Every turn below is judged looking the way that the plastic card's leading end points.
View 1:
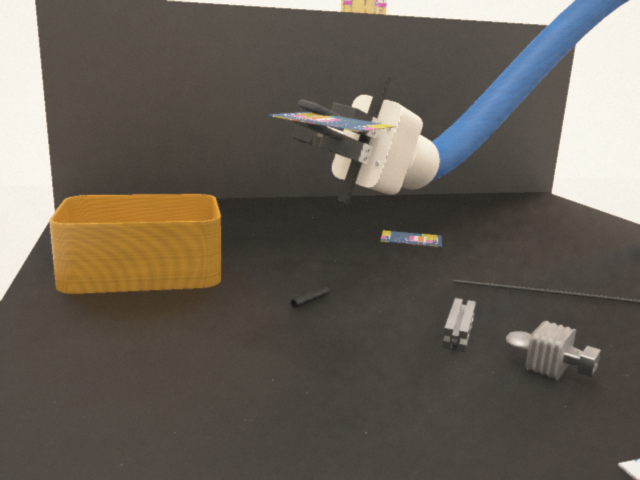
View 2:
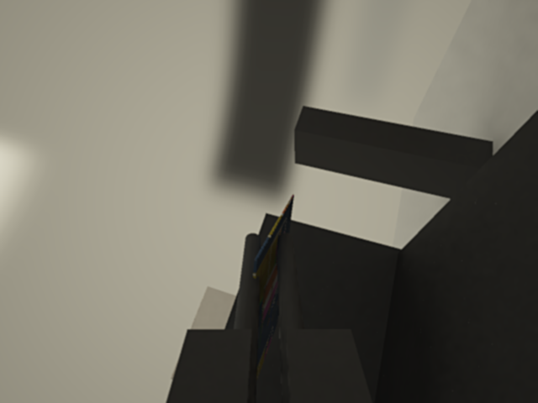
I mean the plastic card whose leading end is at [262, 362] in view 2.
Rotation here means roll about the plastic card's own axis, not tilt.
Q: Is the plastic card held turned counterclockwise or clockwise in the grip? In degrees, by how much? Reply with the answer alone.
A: 17 degrees clockwise
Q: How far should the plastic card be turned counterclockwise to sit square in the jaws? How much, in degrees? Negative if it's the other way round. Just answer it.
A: 17
